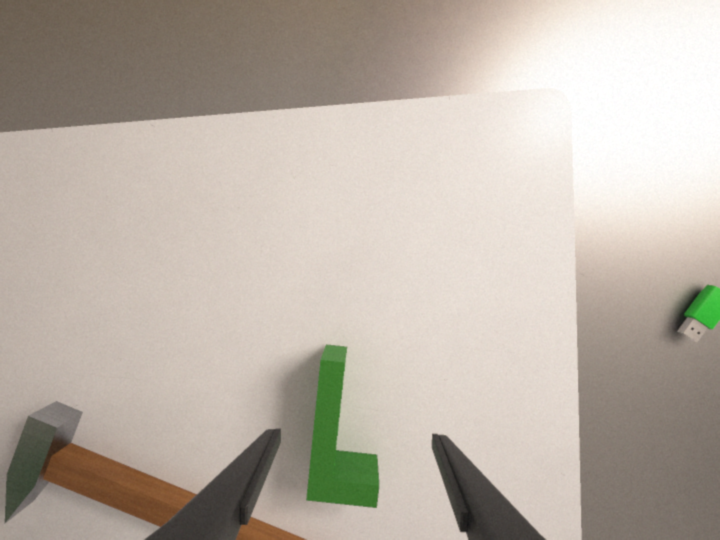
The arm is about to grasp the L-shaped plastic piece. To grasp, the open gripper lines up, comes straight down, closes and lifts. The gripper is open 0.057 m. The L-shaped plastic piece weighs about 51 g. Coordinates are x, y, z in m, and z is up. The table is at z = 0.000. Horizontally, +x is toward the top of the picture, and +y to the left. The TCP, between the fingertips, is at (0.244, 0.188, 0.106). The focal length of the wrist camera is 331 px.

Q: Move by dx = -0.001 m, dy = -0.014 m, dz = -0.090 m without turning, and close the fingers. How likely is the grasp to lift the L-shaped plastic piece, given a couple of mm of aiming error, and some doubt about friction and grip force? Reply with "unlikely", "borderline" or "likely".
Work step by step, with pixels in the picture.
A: Open fingertips: (335, 356) and (423, 358)
Their height above the table: 0.016 m
Way in: a finger hits the L-shaped plastic piece at (330, 367).
Answer: unlikely

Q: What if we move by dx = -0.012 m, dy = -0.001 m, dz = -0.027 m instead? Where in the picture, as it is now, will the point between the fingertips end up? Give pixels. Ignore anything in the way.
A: (359, 429)

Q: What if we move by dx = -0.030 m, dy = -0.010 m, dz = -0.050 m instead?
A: (376, 435)
